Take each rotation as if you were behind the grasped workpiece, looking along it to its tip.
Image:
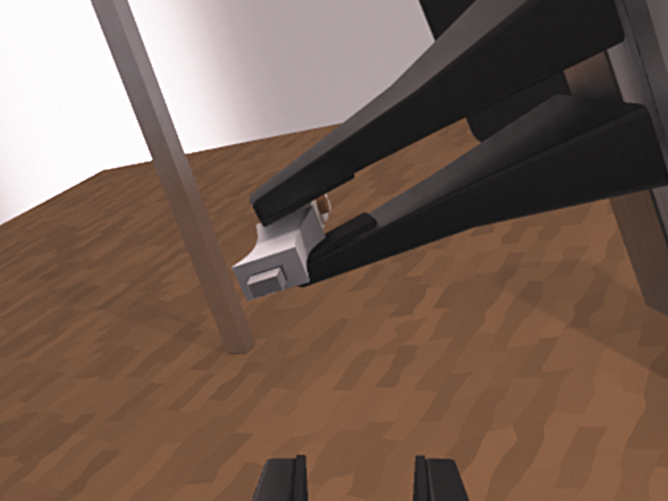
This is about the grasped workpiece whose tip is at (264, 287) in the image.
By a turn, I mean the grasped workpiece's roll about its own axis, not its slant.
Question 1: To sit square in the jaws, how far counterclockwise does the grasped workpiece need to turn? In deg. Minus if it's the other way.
-6

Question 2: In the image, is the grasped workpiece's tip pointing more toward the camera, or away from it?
Toward
